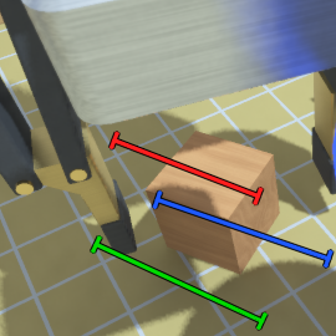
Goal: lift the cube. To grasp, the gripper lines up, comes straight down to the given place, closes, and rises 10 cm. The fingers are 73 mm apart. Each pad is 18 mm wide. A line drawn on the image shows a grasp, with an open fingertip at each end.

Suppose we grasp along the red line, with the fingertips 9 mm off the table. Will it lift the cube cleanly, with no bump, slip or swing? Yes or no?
No
